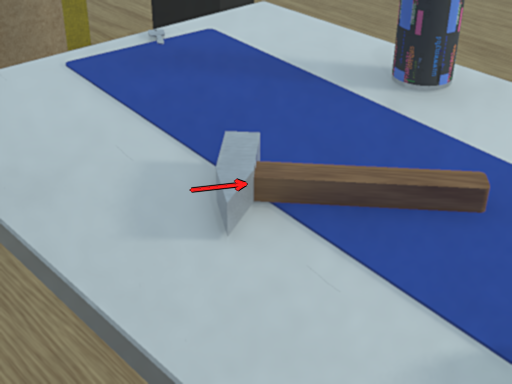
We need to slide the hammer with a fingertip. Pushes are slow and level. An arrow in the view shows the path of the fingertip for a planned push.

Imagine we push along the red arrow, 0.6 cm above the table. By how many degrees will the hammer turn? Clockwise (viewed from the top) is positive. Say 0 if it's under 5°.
0
